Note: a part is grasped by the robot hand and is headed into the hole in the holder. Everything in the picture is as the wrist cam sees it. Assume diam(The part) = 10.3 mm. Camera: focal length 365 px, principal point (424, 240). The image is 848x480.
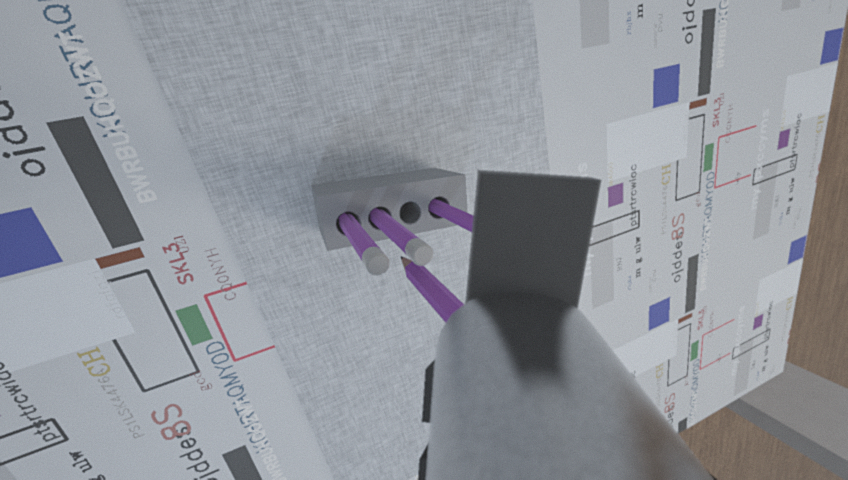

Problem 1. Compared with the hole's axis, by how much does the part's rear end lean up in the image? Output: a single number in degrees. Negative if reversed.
0
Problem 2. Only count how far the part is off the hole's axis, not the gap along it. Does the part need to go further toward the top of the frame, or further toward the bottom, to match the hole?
Further toward the top
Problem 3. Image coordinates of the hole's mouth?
(410, 212)
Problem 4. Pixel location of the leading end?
(401, 256)
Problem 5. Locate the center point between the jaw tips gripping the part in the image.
(479, 335)
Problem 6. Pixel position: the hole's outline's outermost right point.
(421, 212)
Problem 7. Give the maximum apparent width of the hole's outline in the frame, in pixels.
23 px
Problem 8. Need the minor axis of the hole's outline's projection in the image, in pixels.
21 px
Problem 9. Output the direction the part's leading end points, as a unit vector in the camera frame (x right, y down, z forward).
[-0.35, -0.27, 0.90]
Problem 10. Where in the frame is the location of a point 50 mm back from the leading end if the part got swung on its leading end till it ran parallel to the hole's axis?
(434, 291)
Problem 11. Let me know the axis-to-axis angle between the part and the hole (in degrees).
0°
